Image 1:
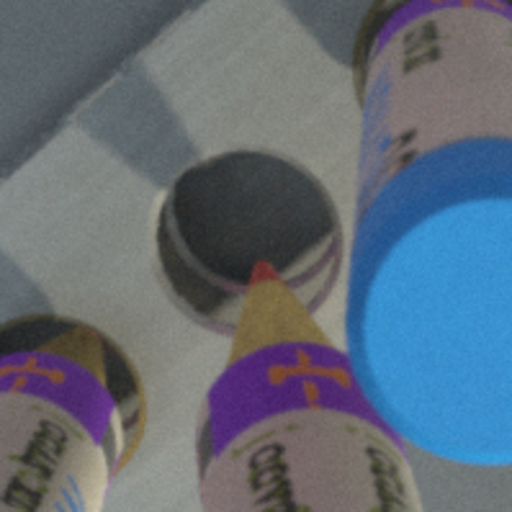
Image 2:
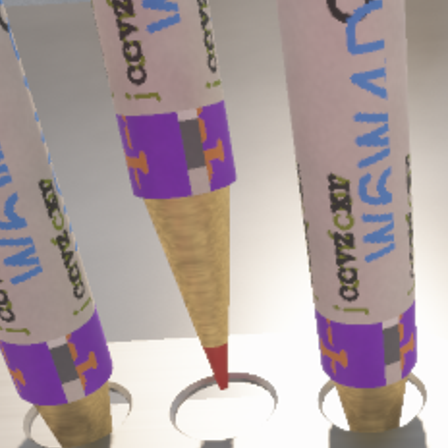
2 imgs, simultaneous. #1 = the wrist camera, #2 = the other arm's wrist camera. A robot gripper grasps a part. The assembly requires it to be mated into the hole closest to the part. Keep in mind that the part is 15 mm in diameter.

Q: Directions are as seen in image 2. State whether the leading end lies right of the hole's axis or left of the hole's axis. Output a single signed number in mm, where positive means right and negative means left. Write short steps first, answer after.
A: Leading end at (223, 387), hole at (223, 404)
Gap along the axis ≈ 1.5 mm
Pushed straight in, it lands at (225, 395)
Its miss has a component of 3.6 px right
Scale that way ≈ 6.26 px/mm
Offset = 3.6 / 6.26 = 0.6 mm
=> 0.6
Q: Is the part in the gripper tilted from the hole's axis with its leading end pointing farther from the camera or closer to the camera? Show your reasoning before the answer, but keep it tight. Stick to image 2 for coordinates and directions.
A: If it were straight, the part would be seen about 54° from end-on
It's seen about 64° from end-on
Its back end leans 64 - 54 = 10° farther from the camera, so its leading end points closer to the camera
=> Closer
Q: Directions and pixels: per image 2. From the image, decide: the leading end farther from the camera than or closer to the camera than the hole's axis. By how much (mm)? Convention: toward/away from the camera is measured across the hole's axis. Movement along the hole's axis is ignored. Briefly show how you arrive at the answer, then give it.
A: Image 2: leading end at (223, 387), hole at (223, 404)
Image 1: leading end at (262, 268), hole at (245, 243)
Let g be the gap along the axis, d the offset away from image 2's camera, and s the offset to the right in image 2
s ≈ 0.6 mm
In image 2 it looks 2.6 mm out along the axis: 0.8 g + 0.6 d = 2.6
In image 1 it looks 2.1 mm across the axis (right is positive): 0.95 d - 0.31 s = 2.1
Solving: g = 1.4 mm, d = 2.4 mm
=> 2.4 mm farther
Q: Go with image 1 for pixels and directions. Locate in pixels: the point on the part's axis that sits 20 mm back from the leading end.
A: (281, 362)
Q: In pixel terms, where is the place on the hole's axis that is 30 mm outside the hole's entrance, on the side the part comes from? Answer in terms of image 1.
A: (216, 343)
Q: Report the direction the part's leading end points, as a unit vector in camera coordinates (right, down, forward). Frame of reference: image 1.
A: [-0.13, -0.54, 0.83]
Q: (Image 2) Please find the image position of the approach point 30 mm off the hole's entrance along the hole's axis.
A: (187, 236)
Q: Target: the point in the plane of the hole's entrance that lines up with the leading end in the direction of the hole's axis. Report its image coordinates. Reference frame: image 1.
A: (264, 264)
